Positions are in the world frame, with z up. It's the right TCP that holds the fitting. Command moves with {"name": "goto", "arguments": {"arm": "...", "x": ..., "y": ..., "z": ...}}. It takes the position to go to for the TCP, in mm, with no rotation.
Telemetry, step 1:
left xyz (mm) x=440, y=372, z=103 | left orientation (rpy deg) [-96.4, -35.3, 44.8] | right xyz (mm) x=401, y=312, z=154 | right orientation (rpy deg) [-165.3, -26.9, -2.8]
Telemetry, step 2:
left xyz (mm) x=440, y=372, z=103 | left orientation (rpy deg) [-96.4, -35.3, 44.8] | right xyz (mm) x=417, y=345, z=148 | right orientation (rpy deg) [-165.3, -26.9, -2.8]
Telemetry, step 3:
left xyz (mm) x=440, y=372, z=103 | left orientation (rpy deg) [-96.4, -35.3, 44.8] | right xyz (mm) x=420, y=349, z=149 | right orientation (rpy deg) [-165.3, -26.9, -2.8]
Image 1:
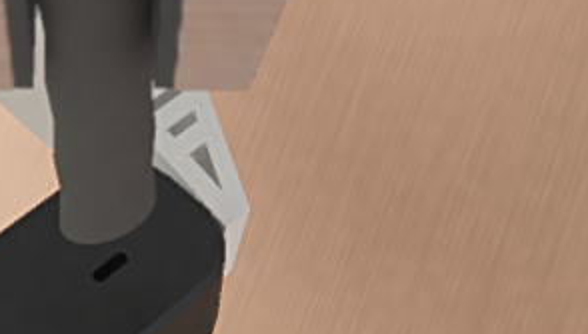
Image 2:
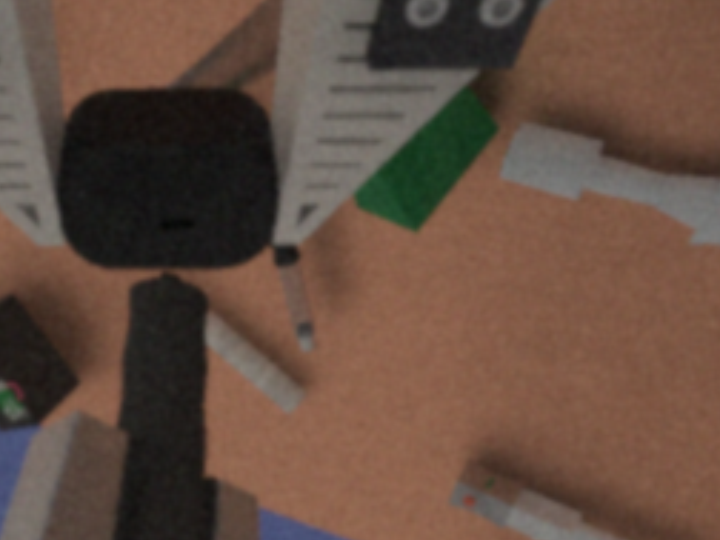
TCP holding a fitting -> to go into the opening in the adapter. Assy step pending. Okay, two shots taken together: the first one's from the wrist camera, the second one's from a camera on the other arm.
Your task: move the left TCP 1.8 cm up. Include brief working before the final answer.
Now at x=440, y=372, z=103
Move by x=0, y=0, z=18
x: 440 + 0 = 440
y: 372 + 0 = 372
z: 103 + 18 = 121
Answer: {"name": "goto", "arguments": {"arm": "left", "x": 440, "y": 372, "z": 121}}

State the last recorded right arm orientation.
[-165.3, -26.9, -2.8]
